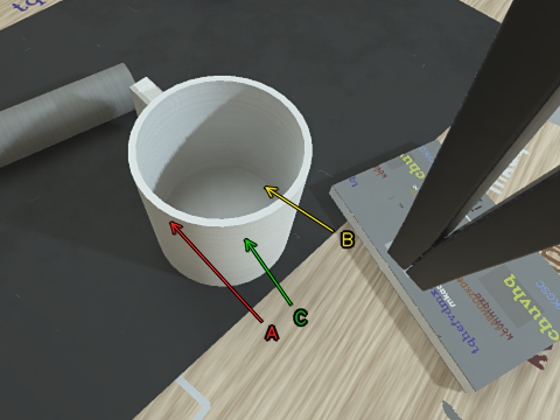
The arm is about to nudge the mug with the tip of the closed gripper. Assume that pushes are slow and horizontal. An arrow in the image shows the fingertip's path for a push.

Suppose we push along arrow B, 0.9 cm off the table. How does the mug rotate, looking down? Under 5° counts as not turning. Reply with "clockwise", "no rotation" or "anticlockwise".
anticlockwise
